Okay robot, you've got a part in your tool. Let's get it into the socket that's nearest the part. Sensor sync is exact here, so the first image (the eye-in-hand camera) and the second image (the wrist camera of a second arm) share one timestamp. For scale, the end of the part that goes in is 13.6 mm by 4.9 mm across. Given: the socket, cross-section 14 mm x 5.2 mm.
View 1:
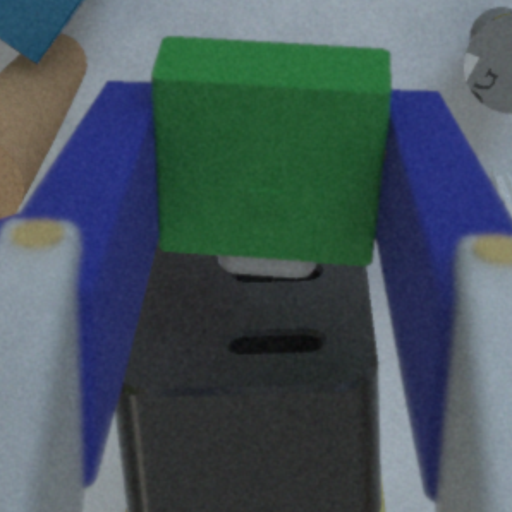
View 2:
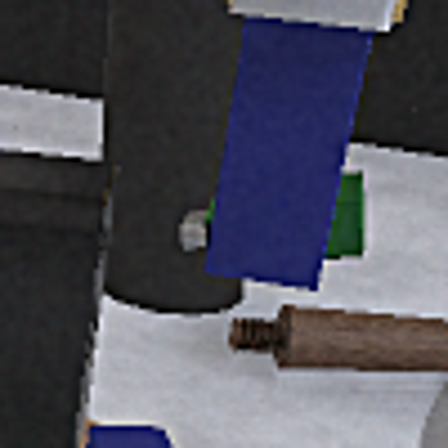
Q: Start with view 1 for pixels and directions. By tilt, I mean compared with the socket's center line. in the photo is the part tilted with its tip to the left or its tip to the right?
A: left
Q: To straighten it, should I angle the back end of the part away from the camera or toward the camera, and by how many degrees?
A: Away from the camera, 15 degrees
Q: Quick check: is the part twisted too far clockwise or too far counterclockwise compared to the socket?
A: clockwise
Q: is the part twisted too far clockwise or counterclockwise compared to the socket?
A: clockwise
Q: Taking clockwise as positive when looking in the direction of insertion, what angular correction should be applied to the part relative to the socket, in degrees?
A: -3°
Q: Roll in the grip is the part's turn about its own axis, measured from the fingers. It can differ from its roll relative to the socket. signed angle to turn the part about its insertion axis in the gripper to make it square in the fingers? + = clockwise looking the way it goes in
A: -3°
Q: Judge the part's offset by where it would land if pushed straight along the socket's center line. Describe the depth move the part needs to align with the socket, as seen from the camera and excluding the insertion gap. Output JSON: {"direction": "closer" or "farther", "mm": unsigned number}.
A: {"direction": "farther", "mm": 5}
